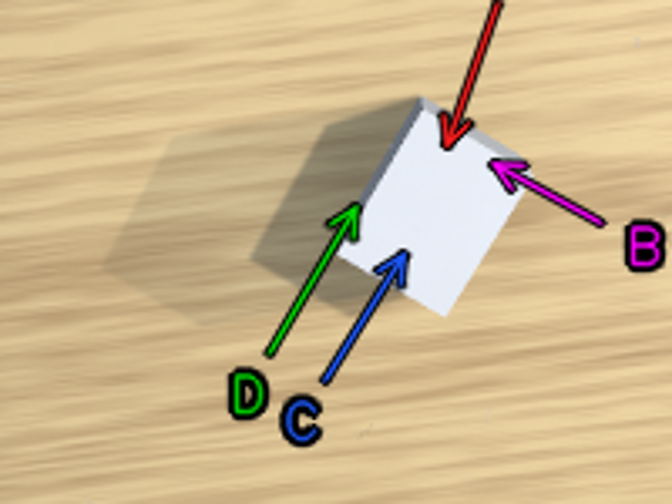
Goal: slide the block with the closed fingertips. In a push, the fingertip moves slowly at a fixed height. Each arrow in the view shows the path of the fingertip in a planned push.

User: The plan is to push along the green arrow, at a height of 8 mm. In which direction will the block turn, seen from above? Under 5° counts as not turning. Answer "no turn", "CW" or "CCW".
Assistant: CW

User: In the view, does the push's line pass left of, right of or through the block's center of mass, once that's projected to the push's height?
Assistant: Left of it

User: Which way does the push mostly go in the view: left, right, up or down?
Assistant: up

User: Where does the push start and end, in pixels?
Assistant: From (269, 353) to (355, 208)
